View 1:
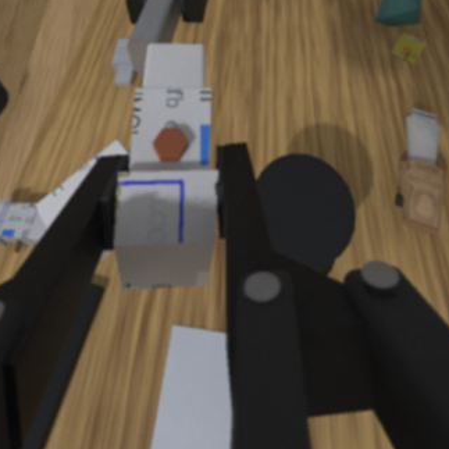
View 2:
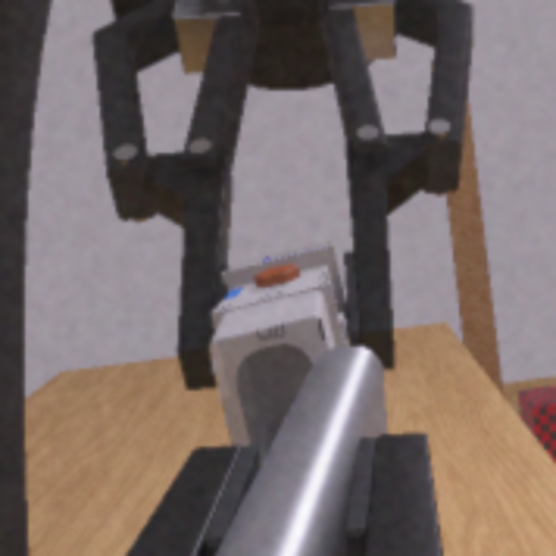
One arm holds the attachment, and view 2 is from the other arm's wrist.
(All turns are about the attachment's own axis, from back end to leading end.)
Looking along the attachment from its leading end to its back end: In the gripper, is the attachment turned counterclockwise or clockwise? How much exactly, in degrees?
8° counterclockwise

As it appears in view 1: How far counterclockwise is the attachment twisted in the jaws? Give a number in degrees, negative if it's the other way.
-8

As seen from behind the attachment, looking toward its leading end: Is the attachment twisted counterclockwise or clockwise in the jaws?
clockwise

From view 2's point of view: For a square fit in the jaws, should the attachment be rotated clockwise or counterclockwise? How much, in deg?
8° clockwise

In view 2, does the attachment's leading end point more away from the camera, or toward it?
toward
